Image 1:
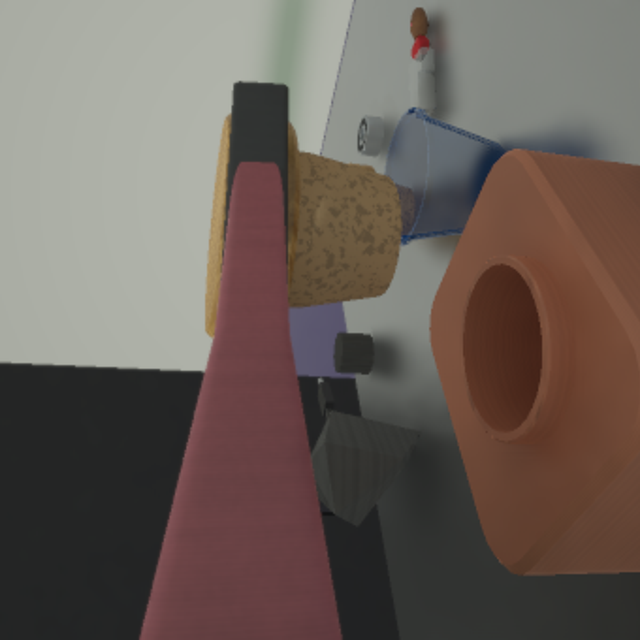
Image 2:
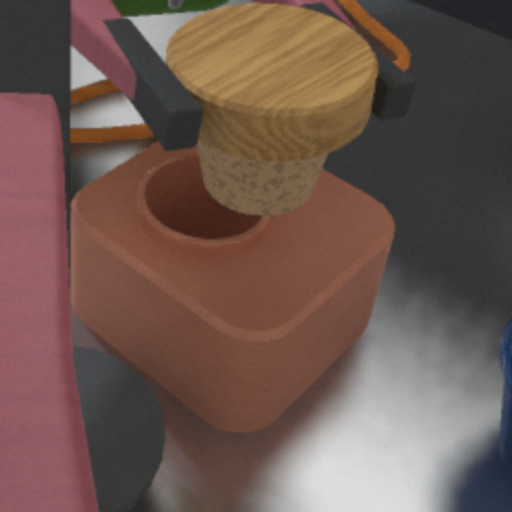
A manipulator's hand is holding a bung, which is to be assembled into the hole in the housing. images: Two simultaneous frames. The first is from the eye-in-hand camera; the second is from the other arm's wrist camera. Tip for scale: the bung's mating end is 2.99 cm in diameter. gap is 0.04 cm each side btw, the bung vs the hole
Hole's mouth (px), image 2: (205, 196)

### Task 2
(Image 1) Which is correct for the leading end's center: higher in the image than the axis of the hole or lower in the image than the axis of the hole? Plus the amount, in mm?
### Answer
Higher, 19.2 mm

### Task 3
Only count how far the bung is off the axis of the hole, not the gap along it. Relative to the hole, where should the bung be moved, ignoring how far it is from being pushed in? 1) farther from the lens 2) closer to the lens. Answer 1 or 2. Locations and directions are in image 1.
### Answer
2

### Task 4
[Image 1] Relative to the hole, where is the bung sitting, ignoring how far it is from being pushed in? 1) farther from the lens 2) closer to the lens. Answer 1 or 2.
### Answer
1
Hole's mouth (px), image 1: (497, 345)

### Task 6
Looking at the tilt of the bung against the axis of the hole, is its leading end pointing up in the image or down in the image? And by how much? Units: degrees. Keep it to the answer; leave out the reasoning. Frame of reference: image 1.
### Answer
Up, 1.2°
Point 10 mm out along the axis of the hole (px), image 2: (209, 164)

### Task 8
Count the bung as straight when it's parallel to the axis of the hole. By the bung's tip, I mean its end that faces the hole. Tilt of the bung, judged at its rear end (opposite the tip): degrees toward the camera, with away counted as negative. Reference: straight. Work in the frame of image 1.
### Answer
2.0°

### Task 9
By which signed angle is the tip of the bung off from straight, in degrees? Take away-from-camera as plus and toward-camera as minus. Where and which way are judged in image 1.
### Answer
+2.0°
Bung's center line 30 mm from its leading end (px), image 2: (270, 62)
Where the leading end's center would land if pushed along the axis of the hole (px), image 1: (481, 245)
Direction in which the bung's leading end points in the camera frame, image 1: [0.96, 0.09, 0.25]
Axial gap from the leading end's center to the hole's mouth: 22.1 mm
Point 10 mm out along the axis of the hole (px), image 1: (448, 342)
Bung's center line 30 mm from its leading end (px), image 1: (228, 223)
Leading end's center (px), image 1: (379, 235)
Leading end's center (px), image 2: (258, 179)
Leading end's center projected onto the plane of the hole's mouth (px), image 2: (247, 251)

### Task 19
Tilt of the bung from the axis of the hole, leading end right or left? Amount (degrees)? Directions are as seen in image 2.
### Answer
Right, 2.2°

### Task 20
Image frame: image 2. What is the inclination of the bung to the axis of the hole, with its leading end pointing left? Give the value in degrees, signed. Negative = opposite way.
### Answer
-2.2
